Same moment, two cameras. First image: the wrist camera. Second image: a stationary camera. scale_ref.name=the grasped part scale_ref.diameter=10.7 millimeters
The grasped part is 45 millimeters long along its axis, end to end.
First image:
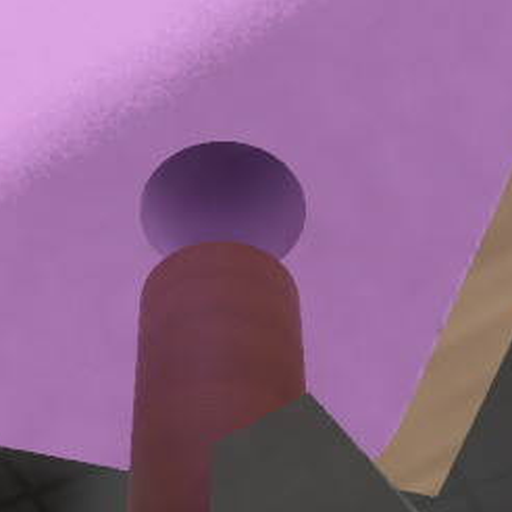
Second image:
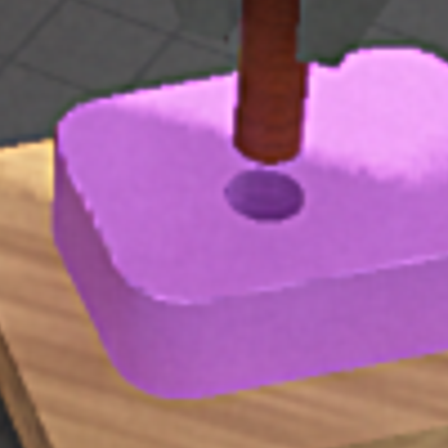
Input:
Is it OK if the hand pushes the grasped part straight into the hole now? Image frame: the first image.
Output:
Yes. It's lined up and straight, so guide it straight in.
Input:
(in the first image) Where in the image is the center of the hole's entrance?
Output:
[222, 212]
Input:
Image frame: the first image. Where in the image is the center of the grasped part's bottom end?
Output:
[219, 292]
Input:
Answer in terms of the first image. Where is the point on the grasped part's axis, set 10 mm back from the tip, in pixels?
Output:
[220, 387]
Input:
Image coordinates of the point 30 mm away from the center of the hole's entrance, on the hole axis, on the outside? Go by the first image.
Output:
[223, 507]
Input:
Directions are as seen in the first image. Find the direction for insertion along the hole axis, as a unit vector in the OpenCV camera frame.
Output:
[0.00, -0.60, 0.80]
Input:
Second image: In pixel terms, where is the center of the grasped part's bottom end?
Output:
[266, 148]
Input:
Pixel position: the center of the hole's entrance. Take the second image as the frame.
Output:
[264, 195]
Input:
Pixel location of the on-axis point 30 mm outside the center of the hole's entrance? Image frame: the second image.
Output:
[276, 44]
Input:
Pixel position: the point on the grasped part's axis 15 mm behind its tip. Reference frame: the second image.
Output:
[273, 73]
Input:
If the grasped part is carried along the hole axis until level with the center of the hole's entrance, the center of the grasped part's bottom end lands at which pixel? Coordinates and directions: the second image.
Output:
[263, 194]
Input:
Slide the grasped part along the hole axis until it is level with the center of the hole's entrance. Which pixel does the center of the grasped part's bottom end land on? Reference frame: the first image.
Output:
[219, 214]
